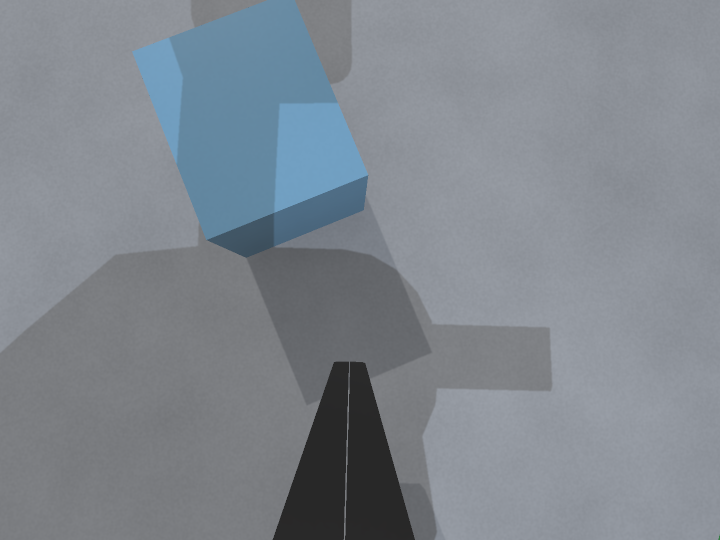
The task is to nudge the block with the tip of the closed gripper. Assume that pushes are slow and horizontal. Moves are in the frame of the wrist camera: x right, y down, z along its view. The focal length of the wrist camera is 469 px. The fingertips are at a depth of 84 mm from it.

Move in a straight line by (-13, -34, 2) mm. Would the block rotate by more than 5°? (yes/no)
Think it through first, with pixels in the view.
The push goes from (349, 370) to (277, 183).
In the view, it goes mostly up.
The center of mass is at (265, 143). Projected to the push's height, it's at (255, 124).
The push's line passes through the center of mass.
Pushing up, through the center of mass, slides it with almost no turn.
Answer: no
